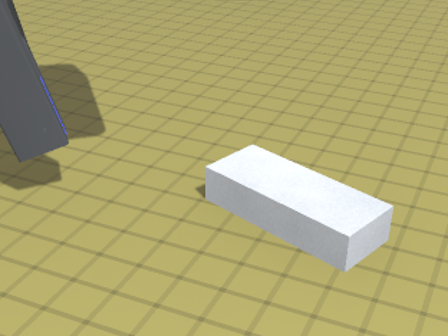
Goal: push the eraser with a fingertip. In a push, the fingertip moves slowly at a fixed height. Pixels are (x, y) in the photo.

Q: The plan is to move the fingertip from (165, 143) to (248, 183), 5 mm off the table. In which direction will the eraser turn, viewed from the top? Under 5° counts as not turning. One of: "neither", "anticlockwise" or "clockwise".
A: neither
